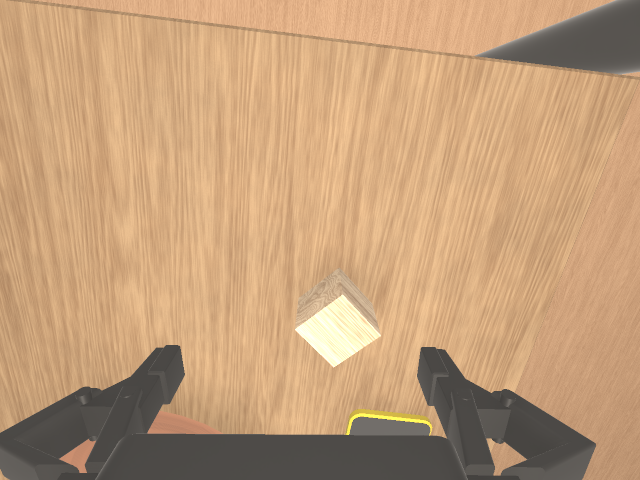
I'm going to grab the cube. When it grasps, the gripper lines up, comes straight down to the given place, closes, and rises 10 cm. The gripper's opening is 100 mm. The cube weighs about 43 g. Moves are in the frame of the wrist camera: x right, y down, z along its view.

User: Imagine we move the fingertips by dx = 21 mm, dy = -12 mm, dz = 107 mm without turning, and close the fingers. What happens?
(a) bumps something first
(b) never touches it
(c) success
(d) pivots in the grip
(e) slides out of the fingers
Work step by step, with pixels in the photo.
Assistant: Open fingertips: (270, 292) and (404, 293)
Their height above the table: 12 mm
Way in: clear.
The fingers overlap it by 29 mm from their tips.
They meet a corner or a slope.
That's too steep for friction to hold.
Answer: e

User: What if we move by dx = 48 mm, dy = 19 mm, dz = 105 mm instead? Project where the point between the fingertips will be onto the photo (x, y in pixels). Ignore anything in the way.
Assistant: (373, 335)

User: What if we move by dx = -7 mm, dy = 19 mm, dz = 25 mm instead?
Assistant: (288, 381)
